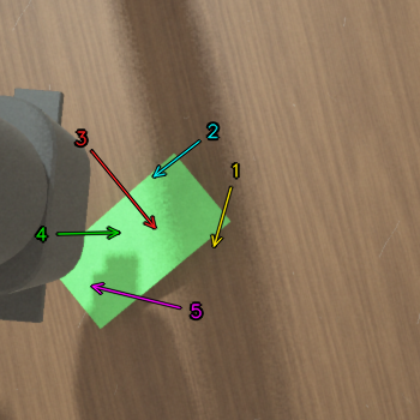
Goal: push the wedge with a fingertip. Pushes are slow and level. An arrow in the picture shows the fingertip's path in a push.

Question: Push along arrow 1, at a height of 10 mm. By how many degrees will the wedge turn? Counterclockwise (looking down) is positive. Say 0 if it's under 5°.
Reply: -26
